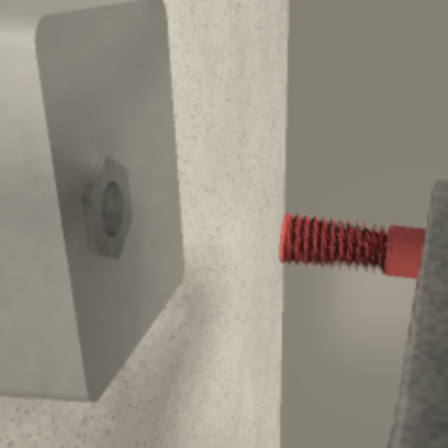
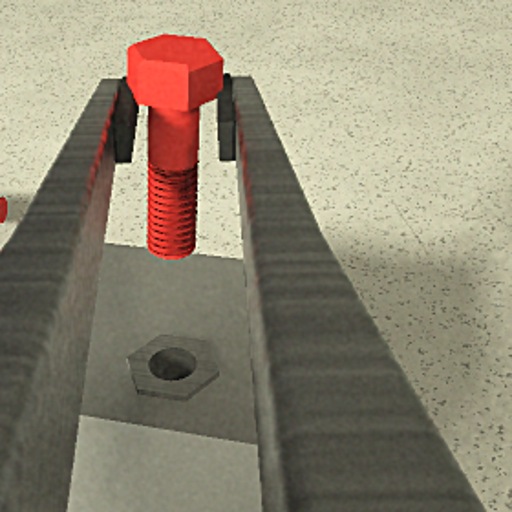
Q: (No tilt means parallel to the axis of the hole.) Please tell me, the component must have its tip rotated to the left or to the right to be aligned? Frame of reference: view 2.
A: To the right.
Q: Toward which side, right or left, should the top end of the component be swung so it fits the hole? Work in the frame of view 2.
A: left
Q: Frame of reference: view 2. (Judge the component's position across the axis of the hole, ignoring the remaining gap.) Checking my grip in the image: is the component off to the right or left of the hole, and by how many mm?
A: Right, 0.7 mm
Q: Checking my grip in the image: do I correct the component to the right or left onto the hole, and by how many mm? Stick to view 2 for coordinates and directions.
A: Left, 0.7 mm
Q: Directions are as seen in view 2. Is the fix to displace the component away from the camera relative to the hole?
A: Yes
